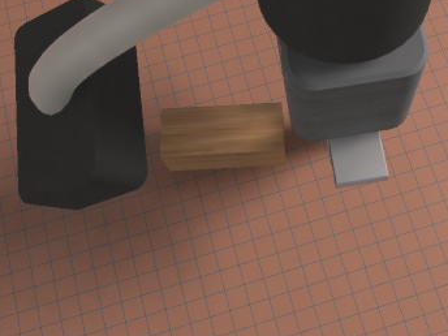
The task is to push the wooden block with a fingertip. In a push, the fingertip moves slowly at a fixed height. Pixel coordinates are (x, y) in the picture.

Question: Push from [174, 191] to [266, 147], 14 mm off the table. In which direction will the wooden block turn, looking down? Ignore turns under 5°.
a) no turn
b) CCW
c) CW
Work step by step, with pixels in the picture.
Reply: In the picture, it goes mostly right.
The center of mass is at [225, 137].
The push's line passes below the center of mass.
Pushing right, below the center of mass, turns it counterclockwise.
Answer: b
